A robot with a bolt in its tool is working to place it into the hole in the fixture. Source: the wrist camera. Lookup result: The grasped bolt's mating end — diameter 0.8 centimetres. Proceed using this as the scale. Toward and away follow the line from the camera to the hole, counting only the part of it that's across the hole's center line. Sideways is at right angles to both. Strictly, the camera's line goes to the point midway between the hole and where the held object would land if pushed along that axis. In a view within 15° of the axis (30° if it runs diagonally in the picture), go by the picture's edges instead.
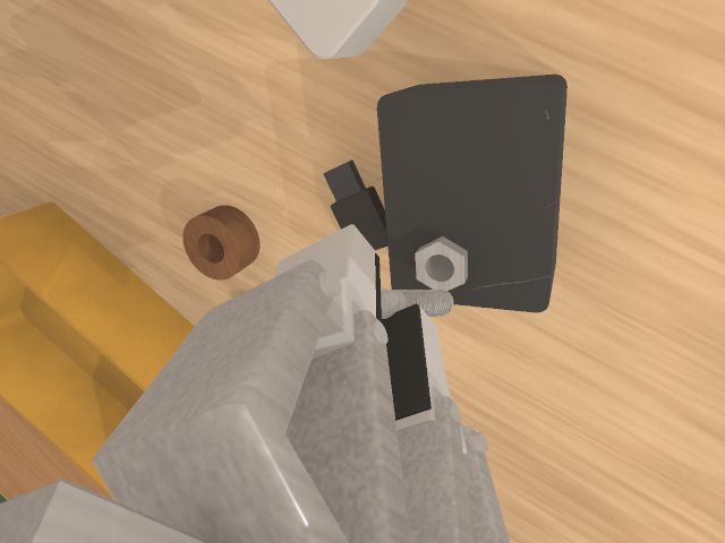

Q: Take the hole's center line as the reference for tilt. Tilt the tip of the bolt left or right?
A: Left
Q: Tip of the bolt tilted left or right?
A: Right
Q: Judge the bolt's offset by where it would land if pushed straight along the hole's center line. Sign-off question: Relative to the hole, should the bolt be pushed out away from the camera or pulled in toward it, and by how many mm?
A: In toward the camera, 5.4 mm
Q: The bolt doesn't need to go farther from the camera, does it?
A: No, it doesn't.
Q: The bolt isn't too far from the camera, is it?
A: Yes, it is.
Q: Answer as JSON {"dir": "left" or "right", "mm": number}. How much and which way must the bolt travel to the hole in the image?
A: {"dir": "left", "mm": 6.4}
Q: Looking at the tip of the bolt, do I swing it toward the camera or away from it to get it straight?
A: Toward
